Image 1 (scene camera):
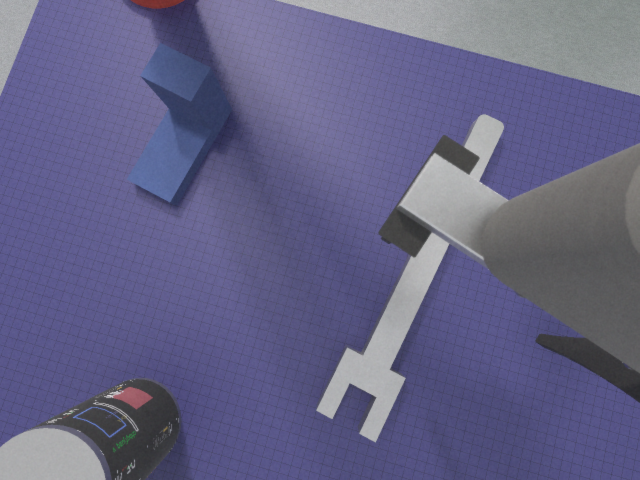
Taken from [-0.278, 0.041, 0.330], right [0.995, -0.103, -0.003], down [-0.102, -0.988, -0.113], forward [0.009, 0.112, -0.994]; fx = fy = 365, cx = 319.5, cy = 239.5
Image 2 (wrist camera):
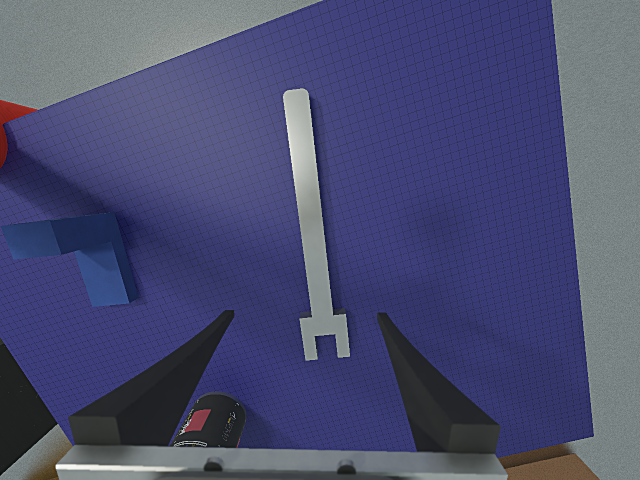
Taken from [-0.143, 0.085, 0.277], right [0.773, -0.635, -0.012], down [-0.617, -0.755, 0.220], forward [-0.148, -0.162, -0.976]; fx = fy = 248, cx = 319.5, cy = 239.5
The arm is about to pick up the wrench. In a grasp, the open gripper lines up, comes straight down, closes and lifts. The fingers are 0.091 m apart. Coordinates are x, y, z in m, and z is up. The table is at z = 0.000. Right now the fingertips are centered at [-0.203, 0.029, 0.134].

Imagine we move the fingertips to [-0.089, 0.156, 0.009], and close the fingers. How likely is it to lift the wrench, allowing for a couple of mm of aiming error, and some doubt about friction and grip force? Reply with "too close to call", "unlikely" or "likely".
unlikely

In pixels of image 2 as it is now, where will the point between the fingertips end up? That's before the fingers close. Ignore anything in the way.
[319, 90]

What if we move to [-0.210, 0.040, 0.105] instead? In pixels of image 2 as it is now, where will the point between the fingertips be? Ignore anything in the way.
[291, 289]

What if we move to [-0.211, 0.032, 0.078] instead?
[300, 283]

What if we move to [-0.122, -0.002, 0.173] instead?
[481, 305]

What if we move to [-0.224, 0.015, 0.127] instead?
[295, 341]

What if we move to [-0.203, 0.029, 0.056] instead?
[311, 272]

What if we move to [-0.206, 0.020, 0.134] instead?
[310, 326]

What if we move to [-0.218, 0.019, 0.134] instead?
[298, 337]

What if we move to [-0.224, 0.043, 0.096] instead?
[277, 292]
